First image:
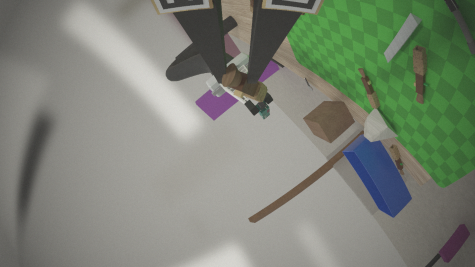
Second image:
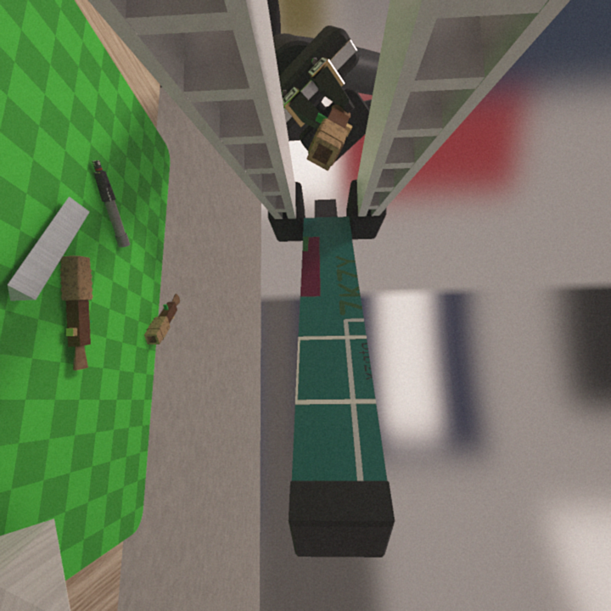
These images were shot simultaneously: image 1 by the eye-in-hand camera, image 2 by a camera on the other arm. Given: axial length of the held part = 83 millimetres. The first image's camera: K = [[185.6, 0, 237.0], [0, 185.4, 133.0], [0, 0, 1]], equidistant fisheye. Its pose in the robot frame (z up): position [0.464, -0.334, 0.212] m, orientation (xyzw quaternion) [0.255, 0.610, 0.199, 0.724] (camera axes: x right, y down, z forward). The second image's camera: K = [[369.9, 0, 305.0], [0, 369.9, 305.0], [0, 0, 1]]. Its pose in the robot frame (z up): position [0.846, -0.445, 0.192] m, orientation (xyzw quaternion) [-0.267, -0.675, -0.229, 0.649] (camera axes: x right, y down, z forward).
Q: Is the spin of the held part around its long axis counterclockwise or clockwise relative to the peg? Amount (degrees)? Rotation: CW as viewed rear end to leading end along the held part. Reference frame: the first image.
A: Counterclockwise, 27 degrees

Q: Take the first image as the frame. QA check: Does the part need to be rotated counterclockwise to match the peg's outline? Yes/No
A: No

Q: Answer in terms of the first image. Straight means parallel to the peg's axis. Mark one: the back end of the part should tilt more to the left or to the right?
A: right

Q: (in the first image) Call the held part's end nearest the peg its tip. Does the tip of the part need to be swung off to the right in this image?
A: No.

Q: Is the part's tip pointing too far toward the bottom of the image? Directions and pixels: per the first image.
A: No

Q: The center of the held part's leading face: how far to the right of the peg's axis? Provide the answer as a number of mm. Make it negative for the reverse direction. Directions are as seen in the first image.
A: +1.4

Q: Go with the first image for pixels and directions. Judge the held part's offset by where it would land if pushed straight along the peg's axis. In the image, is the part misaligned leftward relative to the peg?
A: No

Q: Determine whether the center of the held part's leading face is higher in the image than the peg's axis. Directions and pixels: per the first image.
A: No

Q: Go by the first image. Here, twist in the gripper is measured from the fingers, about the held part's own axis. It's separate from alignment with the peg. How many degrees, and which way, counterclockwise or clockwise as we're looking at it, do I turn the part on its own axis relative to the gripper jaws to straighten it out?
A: 23 degrees counterclockwise

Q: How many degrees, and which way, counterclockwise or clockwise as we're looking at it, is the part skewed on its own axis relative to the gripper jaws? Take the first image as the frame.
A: 23 degrees clockwise
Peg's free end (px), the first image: [261, 103]
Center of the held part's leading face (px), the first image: [259, 93]
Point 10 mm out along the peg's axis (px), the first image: [260, 102]
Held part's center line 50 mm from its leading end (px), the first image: [245, 84]
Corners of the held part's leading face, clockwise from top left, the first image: [255, 84], [268, 89], [262, 102], [250, 97]
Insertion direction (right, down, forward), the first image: [0.18, 0.02, 0.98]
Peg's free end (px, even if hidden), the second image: [325, 208]
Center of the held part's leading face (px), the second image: [322, 154]
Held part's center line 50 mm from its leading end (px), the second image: [334, 126]
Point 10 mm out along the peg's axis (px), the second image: [324, 197]
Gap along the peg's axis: 67.6 mm
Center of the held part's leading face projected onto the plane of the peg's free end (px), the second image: [325, 213]
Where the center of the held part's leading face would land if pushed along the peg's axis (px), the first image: [262, 104]
